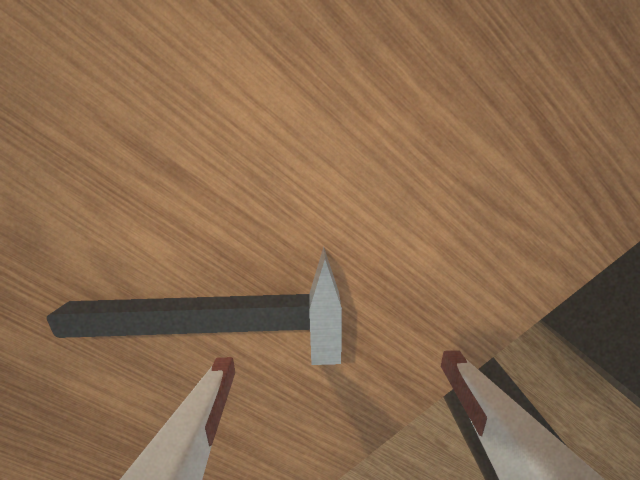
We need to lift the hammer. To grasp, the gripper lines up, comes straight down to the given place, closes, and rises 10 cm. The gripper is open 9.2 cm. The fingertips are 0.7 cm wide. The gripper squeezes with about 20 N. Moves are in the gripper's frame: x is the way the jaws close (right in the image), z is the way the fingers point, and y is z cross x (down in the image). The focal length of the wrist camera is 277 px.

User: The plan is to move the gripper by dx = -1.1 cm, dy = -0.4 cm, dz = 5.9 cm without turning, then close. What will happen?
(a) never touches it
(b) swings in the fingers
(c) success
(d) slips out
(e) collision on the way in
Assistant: c
